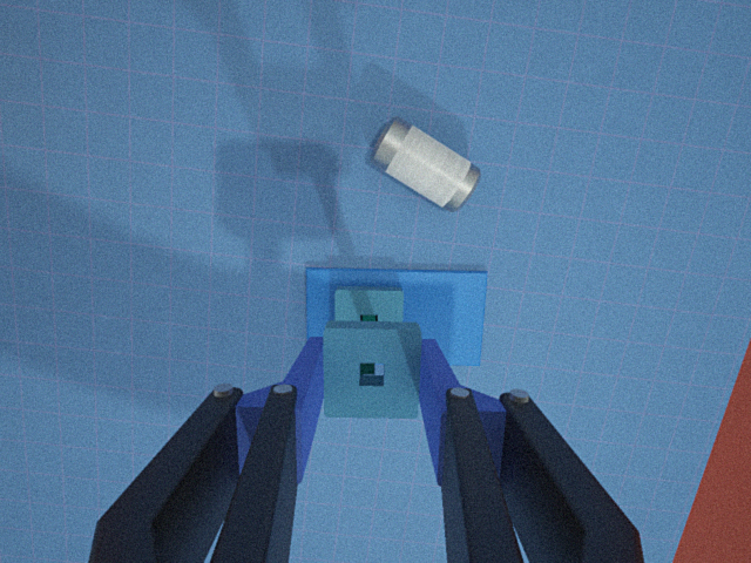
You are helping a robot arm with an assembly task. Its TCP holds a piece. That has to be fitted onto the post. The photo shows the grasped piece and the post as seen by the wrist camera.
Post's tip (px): (366, 367)
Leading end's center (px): (372, 364)
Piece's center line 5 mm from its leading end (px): (371, 370)
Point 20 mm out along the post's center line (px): (365, 392)
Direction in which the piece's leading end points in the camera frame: [0.00, -0.22, 0.97]
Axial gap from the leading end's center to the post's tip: 1.7 mm
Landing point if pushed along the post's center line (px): (372, 362)
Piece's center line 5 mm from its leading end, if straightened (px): (371, 370)
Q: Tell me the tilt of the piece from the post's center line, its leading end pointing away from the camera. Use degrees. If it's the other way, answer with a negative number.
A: 0
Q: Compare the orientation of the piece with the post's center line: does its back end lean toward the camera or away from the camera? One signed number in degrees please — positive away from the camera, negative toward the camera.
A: 0
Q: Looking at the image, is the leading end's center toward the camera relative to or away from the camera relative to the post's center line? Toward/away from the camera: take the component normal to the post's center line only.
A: Toward
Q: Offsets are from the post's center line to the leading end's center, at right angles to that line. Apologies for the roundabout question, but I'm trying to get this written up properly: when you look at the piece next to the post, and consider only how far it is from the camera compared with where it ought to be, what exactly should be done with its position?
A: Move it farther from the camera
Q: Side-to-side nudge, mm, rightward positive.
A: -2.0 mm
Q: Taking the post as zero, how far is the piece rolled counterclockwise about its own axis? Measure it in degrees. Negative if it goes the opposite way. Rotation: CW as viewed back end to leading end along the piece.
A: 0
